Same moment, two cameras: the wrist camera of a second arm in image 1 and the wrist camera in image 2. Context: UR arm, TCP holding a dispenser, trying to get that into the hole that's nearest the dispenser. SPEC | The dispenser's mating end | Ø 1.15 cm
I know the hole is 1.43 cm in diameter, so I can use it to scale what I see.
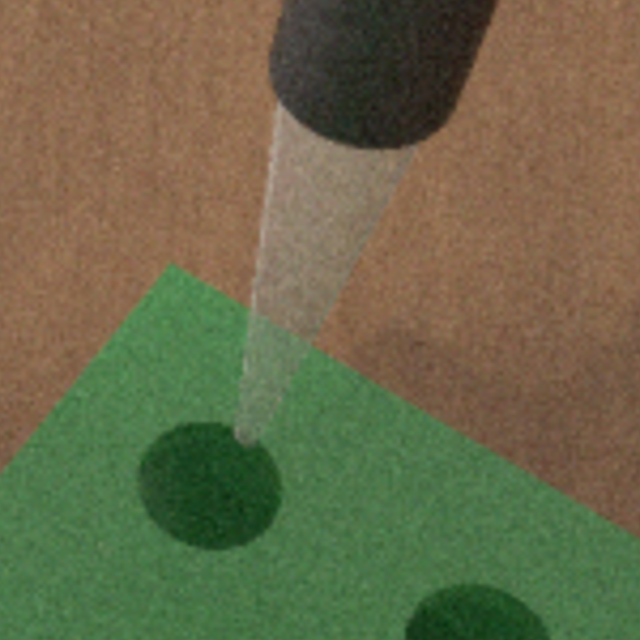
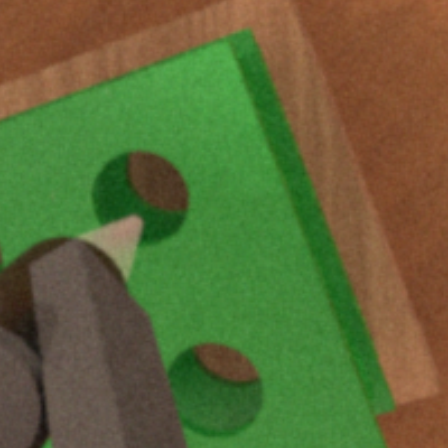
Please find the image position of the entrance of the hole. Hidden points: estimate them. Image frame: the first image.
[210, 484]
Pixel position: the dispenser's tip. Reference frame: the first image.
[247, 435]
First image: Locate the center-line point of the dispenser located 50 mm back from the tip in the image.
[366, 67]
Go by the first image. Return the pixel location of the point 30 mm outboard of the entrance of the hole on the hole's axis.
[260, 317]
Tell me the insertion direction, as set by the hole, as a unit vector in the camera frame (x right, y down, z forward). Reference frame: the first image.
[-0.03, 0.49, 0.87]
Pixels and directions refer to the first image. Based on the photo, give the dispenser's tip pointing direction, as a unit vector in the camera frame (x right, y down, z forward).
[-0.05, 0.52, 0.85]
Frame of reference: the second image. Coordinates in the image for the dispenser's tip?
[134, 224]
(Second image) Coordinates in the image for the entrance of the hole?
[140, 198]
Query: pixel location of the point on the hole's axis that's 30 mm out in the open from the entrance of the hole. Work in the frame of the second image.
[98, 238]
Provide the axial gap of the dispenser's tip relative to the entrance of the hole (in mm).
11.1 mm
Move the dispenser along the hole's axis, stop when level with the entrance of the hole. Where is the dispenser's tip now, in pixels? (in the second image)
[147, 209]
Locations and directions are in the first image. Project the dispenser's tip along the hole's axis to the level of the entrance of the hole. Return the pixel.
[229, 491]
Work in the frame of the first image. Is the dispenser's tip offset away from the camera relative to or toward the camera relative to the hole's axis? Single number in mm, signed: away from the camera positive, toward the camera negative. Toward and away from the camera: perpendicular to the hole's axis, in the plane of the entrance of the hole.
-0.1
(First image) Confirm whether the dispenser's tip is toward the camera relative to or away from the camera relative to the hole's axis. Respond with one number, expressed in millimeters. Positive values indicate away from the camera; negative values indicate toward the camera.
-0.1
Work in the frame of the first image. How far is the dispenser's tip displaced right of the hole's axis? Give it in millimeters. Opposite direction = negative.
1.9
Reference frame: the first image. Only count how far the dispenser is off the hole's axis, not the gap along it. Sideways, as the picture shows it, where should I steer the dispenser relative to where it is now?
Further left
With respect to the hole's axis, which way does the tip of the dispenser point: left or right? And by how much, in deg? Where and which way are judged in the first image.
0°
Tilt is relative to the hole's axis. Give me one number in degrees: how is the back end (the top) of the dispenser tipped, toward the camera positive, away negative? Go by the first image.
-2°
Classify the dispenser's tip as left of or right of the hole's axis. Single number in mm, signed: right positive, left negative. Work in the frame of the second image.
1.1
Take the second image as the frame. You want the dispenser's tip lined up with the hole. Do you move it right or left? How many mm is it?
left, 1.1 mm
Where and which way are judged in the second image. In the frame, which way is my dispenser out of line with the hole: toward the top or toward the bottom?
bottom
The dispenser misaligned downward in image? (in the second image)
Yes
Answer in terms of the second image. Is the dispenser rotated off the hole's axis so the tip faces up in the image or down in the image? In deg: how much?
down, 1°
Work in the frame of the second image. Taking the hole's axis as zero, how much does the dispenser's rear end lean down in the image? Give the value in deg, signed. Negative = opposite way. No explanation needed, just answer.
-1
